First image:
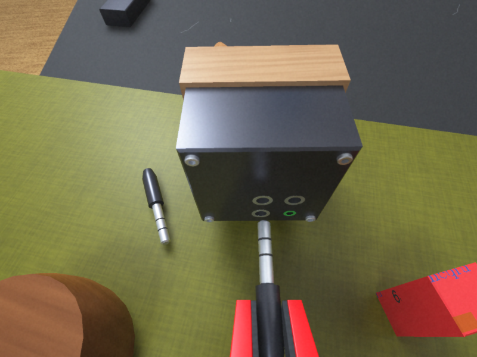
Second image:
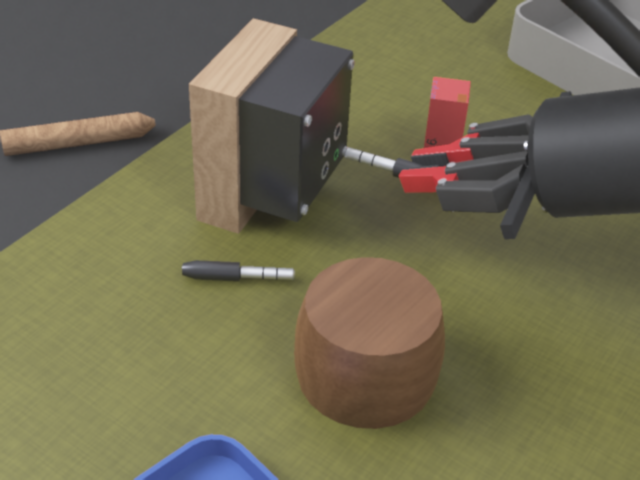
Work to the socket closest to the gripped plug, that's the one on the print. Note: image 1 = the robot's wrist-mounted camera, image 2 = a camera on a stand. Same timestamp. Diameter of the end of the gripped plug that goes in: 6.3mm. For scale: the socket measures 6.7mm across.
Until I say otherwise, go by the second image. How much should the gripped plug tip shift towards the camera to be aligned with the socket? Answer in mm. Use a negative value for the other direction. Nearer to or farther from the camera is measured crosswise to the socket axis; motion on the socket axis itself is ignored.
0
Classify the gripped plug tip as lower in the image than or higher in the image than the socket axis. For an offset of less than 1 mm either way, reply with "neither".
neither
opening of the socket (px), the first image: (262, 200)
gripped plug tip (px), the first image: (263, 221)
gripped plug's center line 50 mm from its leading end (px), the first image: (270, 340)
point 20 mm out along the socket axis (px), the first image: (264, 237)
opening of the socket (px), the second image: (326, 146)
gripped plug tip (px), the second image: (345, 152)
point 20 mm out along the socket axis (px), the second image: (359, 156)
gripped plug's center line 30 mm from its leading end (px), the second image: (396, 167)
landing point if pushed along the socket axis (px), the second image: (326, 146)
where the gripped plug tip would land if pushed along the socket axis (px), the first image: (262, 200)
